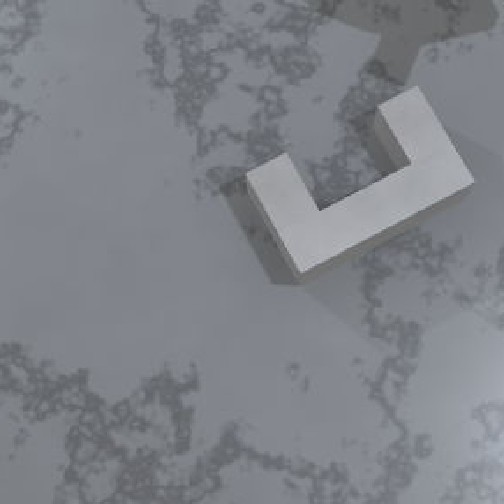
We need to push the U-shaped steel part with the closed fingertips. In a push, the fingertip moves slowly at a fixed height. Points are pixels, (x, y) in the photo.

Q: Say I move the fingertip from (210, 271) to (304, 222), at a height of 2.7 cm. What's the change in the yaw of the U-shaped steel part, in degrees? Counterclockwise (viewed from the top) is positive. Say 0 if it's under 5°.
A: 0
